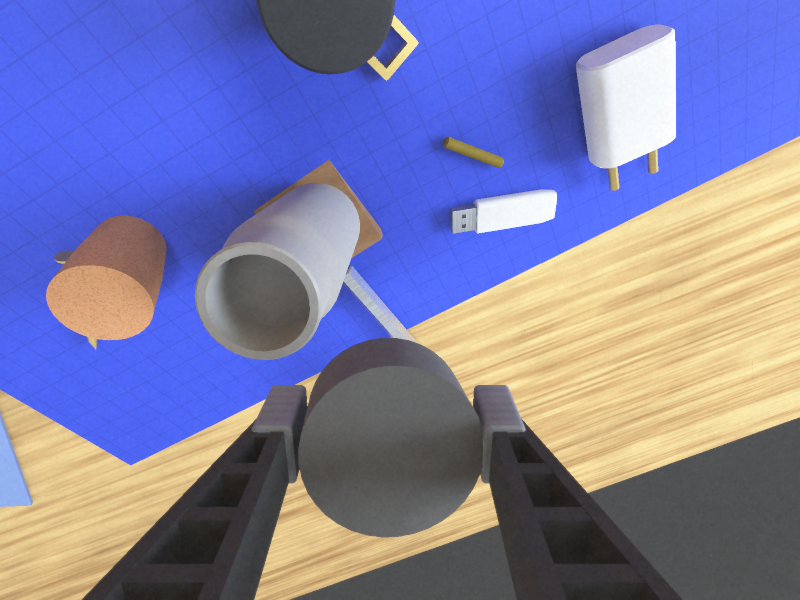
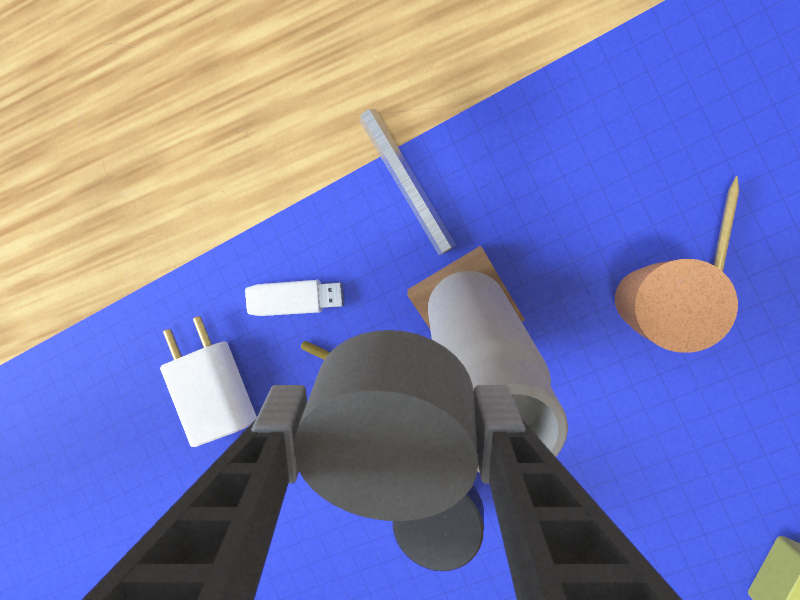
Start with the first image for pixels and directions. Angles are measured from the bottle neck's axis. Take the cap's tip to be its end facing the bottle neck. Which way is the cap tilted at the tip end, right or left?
Left
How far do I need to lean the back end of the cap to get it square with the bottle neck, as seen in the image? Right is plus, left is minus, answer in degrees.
-2°
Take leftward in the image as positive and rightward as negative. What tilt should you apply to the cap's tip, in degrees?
-2°
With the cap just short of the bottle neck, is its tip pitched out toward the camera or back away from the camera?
Back away from the camera
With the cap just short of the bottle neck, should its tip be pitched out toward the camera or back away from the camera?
Out toward the camera
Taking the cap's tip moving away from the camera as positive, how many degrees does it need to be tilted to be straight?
-11°
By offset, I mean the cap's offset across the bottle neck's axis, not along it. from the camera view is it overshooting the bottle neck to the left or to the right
to the right
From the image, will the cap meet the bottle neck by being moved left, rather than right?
Yes
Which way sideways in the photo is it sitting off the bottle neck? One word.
right
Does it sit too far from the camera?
Yes.
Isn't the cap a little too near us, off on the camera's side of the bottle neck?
No
